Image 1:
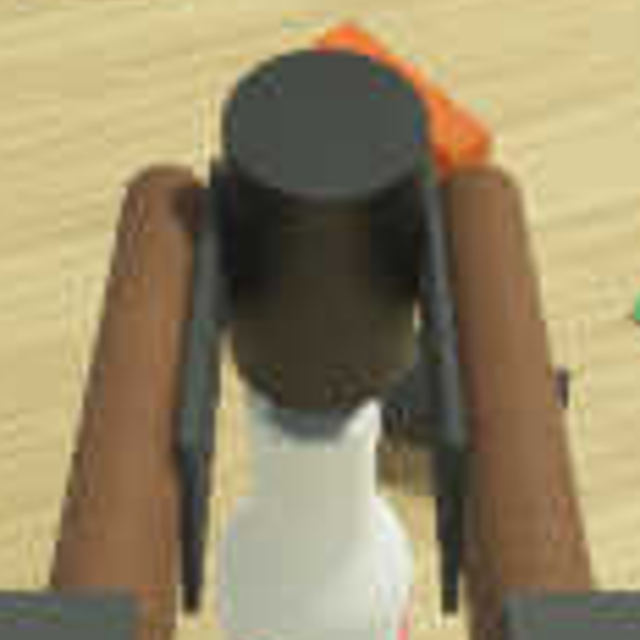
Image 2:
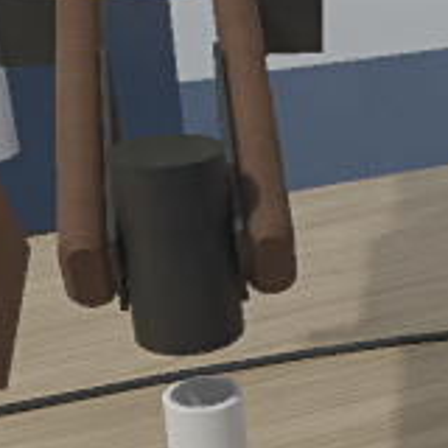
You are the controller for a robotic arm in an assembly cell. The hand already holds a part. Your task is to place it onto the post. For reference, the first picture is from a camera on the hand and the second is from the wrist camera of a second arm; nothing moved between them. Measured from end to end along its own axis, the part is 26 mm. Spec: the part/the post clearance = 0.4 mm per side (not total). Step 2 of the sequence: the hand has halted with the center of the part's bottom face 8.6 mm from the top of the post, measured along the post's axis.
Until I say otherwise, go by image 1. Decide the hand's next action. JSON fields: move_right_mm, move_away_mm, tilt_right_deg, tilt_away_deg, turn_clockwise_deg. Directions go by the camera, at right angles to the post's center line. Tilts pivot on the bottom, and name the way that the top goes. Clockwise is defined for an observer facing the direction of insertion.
{"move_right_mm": -0.8, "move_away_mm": 1.3, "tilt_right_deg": -1, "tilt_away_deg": 0, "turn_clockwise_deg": 0}
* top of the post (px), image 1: [311, 392]
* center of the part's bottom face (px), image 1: [319, 342]
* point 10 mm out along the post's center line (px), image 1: [310, 319]
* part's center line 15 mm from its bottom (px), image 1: [323, 221]
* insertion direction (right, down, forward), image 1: [0.00, 0.65, 0.76]
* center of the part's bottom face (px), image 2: [190, 334]
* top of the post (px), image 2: [202, 392]
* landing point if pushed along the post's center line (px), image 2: [197, 389]
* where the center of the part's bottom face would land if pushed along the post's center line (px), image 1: [320, 404]
